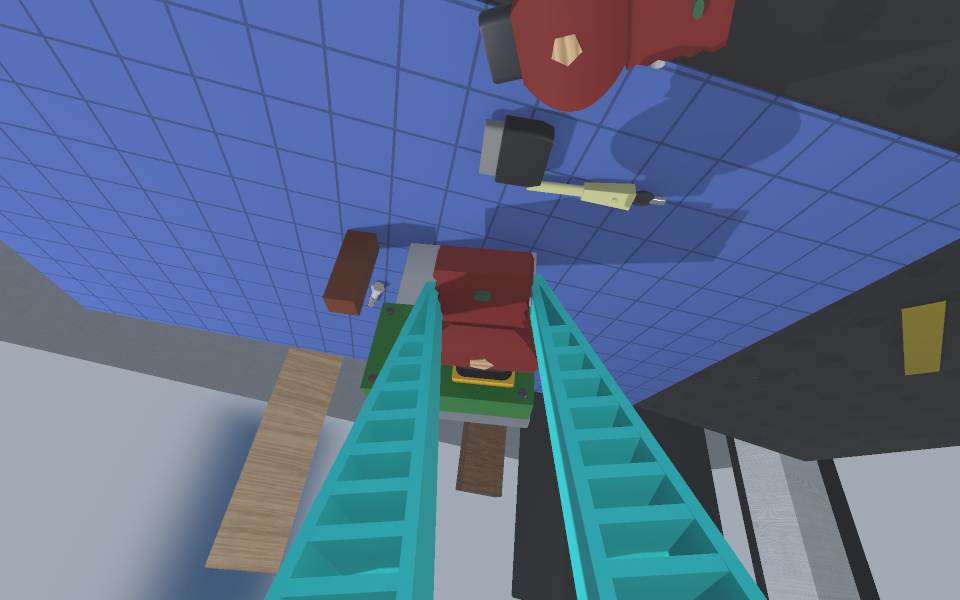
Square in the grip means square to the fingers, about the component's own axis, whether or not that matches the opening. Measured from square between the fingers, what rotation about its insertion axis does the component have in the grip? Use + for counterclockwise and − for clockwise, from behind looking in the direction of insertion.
-9°
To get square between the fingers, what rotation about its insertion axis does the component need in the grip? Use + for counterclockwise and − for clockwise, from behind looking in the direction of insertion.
9°
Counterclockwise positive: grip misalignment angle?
-9°
